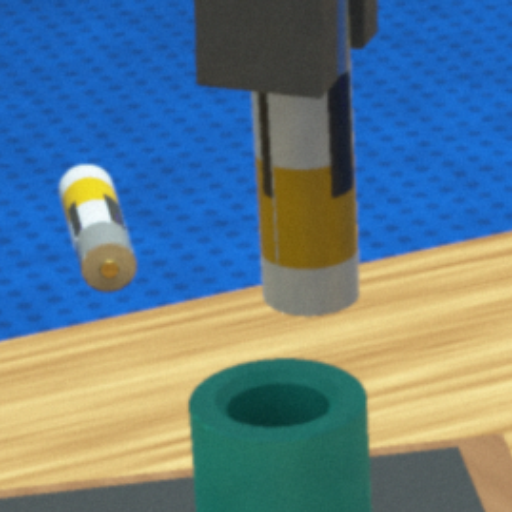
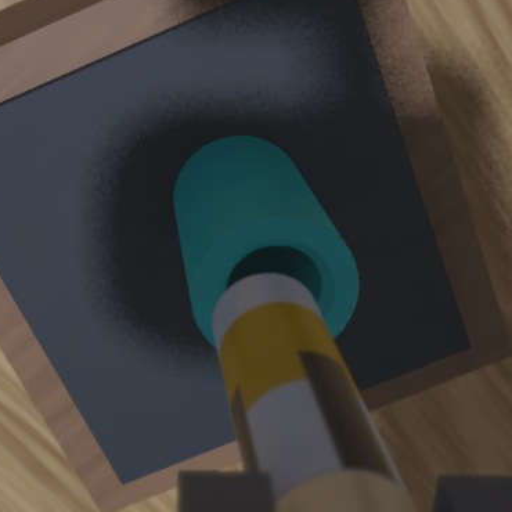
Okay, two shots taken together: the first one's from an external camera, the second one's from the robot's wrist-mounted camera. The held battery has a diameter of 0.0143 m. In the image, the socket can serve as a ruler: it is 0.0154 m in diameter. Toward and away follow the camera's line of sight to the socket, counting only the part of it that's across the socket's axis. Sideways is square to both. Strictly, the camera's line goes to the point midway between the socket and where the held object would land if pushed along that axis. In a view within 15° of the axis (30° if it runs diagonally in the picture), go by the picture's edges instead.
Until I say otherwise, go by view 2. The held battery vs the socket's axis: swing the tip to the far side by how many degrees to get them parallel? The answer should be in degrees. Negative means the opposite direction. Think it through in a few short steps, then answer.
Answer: Tip at (264, 319)
30 mm back along its center line: (319, 479)
If it were straight, that would be at (319, 479)
The difference has a component of 0.0 px to the near side
At about 7.98 px/mm, that's 0.0 / 7.98 = 0.0 mm
Its tail end leans asin(0.0 / 30) = 0° that way
Final answer: 0
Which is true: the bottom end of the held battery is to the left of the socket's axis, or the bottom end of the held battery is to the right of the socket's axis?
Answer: Left
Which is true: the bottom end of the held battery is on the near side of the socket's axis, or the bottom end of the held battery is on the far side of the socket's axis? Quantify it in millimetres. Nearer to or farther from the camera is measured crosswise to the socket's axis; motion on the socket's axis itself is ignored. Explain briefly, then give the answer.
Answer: View 2: tip at (264, 319), socket at (276, 294)
View 1: tip at (311, 296), socket at (277, 397)
Let g be the gap along the axis, d the offset away from view 2's camera, and s the offset to the right in view 2
s ≈ -2.8 mm
In view 2 it looks 2.5 mm out along the axis: 0.52 g + 0.85 d + 0.02 s = 2.5
In view 1 it looks 14.6 mm out along the axis: 0.89 g - 0.03 d - 0.46 s = 14.6
Solving: g = 14.8 mm, d = -6.0 mm
Final answer: Near side, 6.0 mm
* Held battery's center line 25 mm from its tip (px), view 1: (304, 140)
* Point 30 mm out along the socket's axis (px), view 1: (267, 213)
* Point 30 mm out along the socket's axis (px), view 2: (325, 419)
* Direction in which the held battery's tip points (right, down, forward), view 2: [-0.07, -0.35, 0.93]
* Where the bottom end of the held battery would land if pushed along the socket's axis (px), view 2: (247, 268)
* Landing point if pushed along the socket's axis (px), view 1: (316, 385)
